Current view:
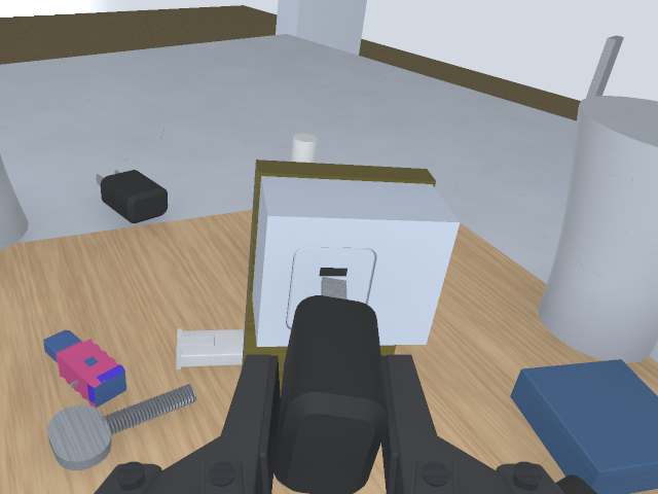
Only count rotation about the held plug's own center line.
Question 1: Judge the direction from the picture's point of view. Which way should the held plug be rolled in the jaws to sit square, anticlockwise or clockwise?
Anticlockwise
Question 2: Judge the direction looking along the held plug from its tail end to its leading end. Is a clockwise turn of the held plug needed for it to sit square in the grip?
No
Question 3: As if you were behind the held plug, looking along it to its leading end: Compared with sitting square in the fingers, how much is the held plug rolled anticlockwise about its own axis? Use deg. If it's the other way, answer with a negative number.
-11
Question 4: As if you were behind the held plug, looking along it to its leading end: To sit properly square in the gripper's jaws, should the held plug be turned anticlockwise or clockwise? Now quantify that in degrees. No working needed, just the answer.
11° anticlockwise
